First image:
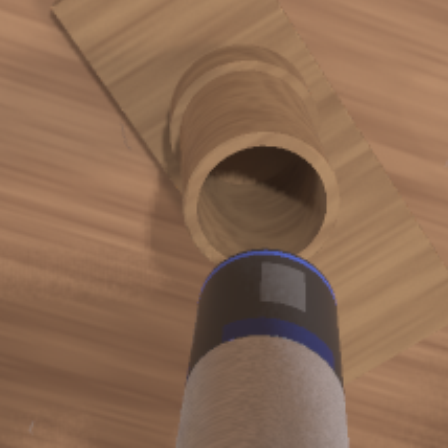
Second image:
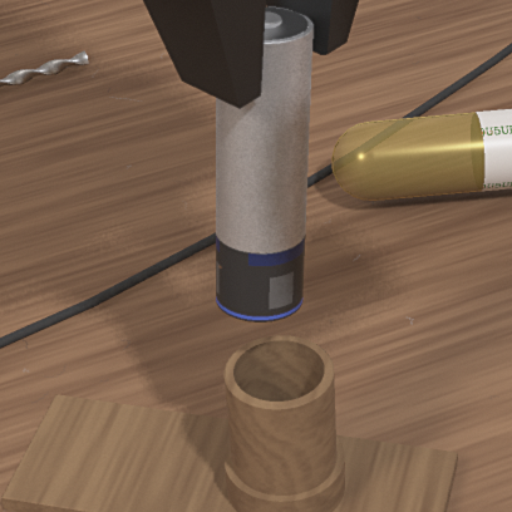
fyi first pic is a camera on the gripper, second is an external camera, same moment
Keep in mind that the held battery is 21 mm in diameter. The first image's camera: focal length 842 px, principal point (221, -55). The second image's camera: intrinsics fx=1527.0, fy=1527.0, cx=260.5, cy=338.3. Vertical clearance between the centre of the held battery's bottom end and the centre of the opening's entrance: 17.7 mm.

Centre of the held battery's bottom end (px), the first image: (267, 307)
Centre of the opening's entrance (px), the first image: (262, 206)
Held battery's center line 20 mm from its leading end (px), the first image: (263, 410)
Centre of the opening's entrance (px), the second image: (278, 370)
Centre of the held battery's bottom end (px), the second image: (259, 300)
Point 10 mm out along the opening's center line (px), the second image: (277, 339)
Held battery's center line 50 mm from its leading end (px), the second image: (262, 108)
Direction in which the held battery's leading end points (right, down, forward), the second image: [-0.02, 0.84, 0.55]
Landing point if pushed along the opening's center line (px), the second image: (263, 355)
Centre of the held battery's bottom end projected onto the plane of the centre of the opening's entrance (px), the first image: (255, 243)
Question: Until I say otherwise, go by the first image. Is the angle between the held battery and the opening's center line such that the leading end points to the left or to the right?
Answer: Right
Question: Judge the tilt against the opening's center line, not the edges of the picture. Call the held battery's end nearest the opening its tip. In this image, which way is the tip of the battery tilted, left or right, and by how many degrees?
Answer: Right, 8.5 degrees
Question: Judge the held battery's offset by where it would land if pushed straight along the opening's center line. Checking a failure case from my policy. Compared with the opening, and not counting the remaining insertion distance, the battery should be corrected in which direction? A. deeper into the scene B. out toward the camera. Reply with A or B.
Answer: B
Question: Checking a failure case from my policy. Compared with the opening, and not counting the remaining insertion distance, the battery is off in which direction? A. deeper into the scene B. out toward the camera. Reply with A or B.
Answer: A
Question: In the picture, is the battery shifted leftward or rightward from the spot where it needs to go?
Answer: It's shifted leftward.
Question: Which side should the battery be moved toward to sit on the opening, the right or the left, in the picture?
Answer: right
